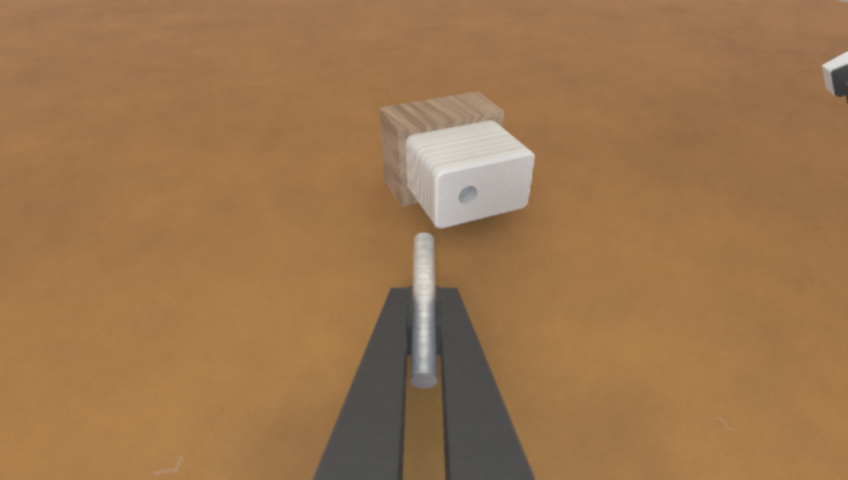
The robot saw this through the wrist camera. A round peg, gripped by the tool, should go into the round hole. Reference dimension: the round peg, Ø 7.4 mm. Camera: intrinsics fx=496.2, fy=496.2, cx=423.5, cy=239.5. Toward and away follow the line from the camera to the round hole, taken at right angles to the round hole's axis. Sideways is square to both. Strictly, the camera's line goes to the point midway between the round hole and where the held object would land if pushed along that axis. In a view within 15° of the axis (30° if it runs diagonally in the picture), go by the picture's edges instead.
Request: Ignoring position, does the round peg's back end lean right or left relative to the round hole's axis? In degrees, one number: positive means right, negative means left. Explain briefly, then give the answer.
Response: Tip at (423, 240)
50 mm back along its center line: (423, 351)
If it were straight, that would be at (487, 337)
The difference has a component of 58.0 px left
At about 3.39 px/mm, that's 58.0 / 3.39 = 17.1 mm
Its back end leans asin(17.1 / 50) = 20° that way, so its tip points right
So: -20
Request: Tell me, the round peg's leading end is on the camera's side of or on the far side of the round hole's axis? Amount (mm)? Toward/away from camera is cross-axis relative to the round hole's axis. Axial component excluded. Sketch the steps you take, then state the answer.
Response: Tip at (423, 240), round hole at (468, 195)
Gap along the axis ≈ 4.8 mm
Pushed straight in, it lands at (419, 233)
Its miss has a component of 0.7 px away from the camera
Scale that way ≈ 1.99 px/mm
Offset = 0.7 / 1.99 = 0.4 mm
So: Far side, 0.4 mm
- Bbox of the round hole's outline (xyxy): [458, 186, 477, 203]
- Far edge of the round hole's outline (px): (472, 201)
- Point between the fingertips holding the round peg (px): (423, 300)
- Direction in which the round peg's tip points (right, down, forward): [0.00, -0.65, 0.76]
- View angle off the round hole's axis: 42 deg
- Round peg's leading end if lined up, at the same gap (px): (473, 201)
